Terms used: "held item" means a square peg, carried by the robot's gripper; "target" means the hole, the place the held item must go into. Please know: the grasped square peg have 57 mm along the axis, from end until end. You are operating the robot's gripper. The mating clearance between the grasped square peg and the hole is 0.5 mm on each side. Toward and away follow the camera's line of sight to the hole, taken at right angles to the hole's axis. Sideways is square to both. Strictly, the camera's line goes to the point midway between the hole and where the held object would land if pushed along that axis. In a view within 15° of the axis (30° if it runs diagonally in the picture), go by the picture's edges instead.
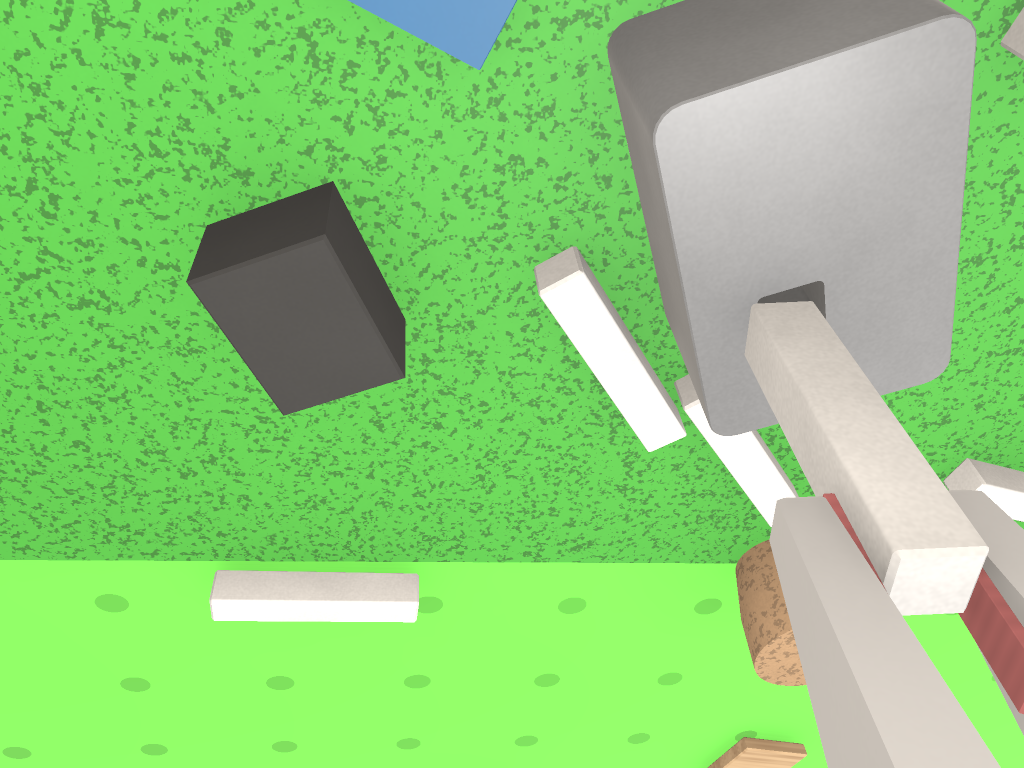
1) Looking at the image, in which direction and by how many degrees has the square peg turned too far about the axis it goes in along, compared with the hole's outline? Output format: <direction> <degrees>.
clockwise 15
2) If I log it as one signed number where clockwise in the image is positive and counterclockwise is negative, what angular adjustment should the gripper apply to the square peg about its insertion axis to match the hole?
-15°
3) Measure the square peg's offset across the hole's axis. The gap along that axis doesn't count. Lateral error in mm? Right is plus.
-3 mm
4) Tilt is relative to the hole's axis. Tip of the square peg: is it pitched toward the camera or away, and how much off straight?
Away, 9°
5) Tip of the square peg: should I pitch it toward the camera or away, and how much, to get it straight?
Toward, 9°
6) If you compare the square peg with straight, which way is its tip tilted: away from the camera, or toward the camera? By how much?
Away from the camera, 9 degrees
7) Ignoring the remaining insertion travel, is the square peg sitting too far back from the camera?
No.
